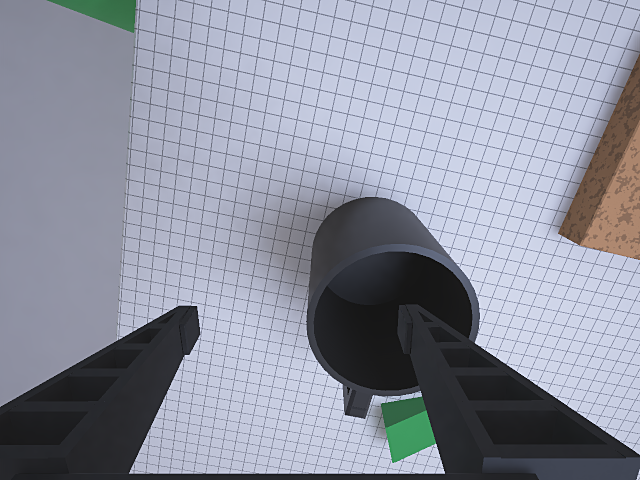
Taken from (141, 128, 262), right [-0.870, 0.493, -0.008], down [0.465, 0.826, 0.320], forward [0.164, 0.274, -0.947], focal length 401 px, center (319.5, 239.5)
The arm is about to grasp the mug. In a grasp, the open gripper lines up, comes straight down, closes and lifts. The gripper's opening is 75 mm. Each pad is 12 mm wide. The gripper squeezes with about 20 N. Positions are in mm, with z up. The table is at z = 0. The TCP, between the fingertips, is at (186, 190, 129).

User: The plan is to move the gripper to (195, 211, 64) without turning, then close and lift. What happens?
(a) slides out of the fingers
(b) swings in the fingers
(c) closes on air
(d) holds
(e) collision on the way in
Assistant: d

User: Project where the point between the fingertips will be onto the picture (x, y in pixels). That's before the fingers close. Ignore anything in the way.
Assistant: (311, 295)

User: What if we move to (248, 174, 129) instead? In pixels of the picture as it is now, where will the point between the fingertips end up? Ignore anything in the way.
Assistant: (141, 355)

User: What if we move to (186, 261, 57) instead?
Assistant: (365, 349)

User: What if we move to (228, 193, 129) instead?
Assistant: (211, 370)

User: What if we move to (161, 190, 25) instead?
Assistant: (344, 215)
